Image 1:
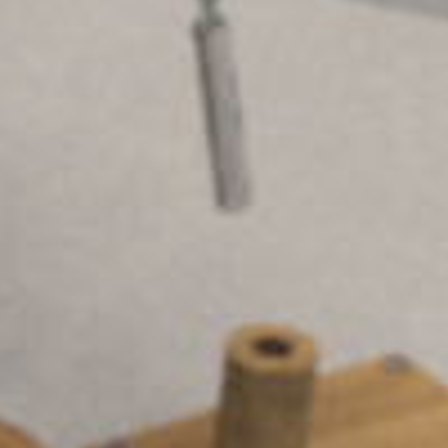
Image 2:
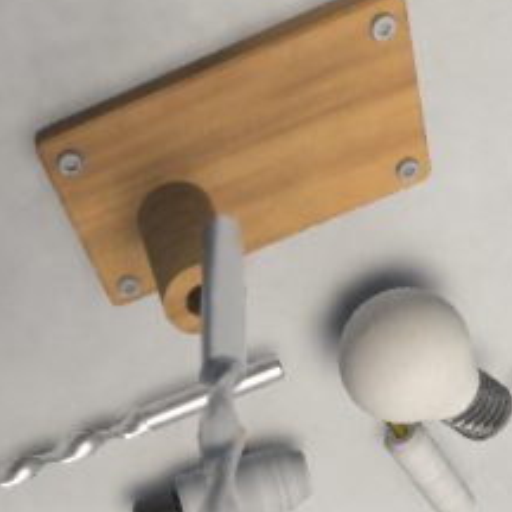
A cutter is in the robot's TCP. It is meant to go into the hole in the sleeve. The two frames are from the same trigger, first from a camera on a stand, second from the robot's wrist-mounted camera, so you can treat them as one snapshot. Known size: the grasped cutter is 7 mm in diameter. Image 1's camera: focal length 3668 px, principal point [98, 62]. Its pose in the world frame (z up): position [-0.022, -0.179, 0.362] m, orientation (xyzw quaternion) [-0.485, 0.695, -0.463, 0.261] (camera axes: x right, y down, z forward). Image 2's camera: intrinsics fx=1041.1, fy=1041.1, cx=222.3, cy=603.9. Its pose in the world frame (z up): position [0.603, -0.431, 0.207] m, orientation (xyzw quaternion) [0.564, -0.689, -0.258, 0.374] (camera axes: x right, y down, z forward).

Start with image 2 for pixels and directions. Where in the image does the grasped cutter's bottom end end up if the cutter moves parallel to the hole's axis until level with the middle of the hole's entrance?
[204, 184]
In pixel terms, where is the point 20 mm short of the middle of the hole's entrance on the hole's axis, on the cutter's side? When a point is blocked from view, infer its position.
[227, 364]
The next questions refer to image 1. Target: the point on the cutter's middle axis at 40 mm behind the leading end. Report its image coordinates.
[208, 13]
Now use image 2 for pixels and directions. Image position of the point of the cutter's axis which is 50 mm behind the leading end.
[222, 431]
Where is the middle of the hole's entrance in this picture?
[204, 300]
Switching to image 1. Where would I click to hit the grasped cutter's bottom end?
[234, 205]
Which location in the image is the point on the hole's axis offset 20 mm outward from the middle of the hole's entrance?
[284, 248]
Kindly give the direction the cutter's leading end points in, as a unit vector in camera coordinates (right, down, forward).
[0.13, 0.86, 0.48]
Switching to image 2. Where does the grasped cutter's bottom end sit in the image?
[222, 232]
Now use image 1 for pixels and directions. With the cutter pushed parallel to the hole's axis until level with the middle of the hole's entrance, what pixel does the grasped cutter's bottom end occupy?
[225, 278]
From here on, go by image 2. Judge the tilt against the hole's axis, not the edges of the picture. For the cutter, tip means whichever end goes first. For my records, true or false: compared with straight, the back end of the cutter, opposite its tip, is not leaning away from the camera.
True
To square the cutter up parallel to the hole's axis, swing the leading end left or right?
left
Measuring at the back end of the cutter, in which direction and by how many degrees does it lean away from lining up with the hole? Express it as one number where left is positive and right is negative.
+12°
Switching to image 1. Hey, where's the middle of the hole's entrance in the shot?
[272, 347]
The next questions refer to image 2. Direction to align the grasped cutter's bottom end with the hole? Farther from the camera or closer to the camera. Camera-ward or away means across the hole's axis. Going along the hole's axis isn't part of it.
farther
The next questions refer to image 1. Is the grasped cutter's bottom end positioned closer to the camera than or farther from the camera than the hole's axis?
farther
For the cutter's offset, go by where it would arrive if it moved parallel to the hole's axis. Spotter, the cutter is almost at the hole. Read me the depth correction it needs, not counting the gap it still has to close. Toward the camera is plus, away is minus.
+23 mm
